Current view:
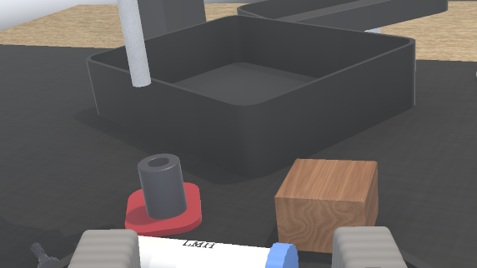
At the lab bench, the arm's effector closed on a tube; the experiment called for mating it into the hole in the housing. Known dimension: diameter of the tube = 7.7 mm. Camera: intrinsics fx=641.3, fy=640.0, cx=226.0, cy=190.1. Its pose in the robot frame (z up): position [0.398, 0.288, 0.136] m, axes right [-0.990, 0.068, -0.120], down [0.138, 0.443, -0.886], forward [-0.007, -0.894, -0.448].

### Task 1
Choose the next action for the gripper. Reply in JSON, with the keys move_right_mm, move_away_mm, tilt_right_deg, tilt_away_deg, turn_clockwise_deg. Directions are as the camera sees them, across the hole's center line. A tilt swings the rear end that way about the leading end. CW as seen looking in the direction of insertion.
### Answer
{"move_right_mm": 0.8, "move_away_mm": -1.4, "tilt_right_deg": 0, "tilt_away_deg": 1, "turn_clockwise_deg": 0}

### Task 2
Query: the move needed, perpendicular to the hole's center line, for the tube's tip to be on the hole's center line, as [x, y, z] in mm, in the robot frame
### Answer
[-0.9, 1.3, 0.0]

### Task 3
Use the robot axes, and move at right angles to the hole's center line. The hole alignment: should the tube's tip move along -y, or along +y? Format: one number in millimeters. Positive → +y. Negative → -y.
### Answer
1

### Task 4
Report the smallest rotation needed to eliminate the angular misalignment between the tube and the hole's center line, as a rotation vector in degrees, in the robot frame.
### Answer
[1, 1, 0]
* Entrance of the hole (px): [158, 161]
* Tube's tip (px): [141, 83]
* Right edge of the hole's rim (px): [169, 159]
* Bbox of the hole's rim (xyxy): [147, 157, 169, 166]
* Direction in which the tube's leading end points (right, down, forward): [0.11, 0.88, 0.47]

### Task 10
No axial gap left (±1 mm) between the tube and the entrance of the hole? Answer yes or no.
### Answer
No
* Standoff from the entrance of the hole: 35 mm
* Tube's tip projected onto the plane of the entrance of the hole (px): [156, 161]
